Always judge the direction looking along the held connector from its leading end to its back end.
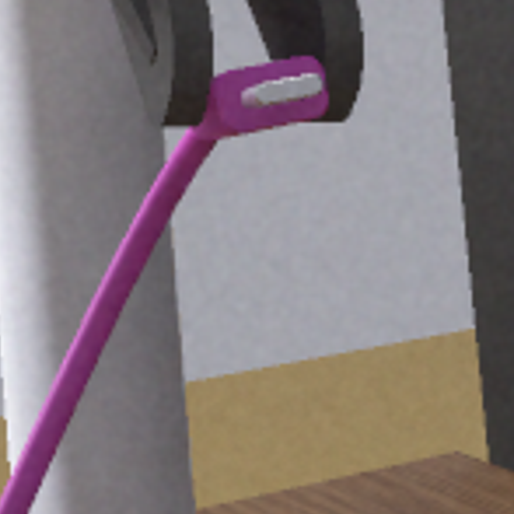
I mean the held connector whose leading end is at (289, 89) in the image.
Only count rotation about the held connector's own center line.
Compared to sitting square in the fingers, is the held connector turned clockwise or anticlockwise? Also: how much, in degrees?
8.9 degrees anticlockwise
